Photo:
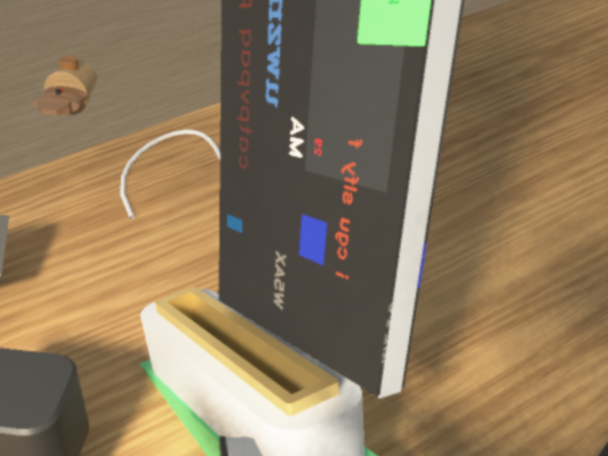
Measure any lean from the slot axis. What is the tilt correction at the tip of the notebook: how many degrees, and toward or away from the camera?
5° away from the camera
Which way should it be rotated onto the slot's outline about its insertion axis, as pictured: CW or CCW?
CW
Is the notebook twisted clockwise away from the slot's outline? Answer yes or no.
No
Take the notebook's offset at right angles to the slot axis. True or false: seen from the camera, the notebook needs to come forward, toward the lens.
False
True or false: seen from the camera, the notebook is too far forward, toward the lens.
True
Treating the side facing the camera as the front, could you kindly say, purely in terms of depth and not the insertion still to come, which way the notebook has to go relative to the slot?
Toward the back
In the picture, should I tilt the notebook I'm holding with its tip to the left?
No
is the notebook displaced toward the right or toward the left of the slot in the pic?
toward the right
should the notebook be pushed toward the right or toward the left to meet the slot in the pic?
toward the left
